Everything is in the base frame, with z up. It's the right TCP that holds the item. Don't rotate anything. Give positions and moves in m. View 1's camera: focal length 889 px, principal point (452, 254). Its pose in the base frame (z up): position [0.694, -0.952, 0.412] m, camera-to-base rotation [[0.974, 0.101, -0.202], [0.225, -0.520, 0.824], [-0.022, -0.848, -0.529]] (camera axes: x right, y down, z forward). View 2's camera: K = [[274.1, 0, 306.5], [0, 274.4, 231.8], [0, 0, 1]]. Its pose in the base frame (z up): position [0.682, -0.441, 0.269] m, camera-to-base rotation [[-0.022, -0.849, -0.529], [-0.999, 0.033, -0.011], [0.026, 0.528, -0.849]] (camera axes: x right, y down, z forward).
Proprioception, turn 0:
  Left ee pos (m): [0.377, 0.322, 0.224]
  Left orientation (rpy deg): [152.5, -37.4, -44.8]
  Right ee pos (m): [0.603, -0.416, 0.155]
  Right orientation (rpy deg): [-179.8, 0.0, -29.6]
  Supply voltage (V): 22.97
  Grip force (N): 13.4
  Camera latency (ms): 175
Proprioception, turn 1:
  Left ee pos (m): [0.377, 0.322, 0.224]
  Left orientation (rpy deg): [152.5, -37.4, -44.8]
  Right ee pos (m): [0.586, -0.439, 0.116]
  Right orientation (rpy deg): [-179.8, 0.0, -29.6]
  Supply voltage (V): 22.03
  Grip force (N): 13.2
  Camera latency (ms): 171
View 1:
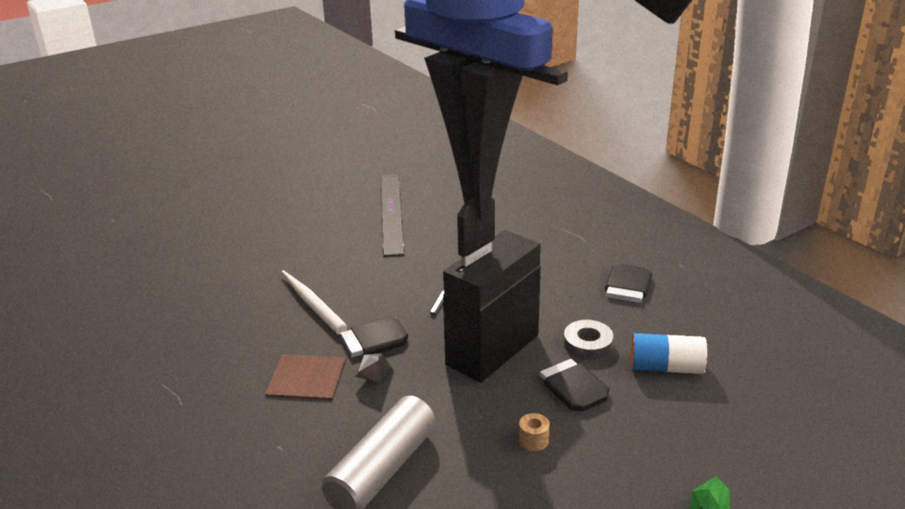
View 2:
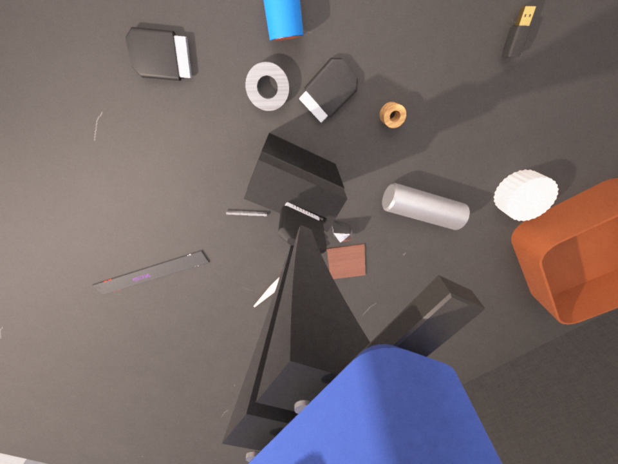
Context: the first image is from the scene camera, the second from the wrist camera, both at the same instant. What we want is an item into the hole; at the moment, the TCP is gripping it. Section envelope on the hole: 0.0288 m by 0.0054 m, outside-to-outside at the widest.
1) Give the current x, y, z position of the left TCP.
[0.377, 0.322, 0.224]

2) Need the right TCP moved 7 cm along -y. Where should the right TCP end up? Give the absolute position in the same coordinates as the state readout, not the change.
[0.586, -0.509, 0.116]
